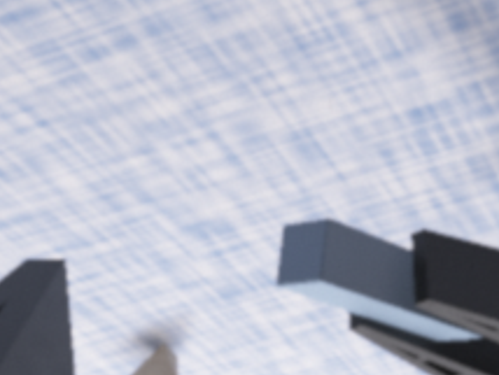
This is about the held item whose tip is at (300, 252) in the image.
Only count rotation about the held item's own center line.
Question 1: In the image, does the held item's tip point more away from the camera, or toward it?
toward
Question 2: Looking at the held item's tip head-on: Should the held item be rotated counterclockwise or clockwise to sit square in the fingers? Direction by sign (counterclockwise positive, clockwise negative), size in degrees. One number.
+13
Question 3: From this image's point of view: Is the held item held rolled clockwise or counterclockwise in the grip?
clockwise
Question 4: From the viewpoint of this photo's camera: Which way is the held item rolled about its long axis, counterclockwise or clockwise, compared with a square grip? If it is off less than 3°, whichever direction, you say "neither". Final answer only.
clockwise
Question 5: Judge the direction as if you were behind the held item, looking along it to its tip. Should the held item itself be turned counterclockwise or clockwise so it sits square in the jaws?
clockwise
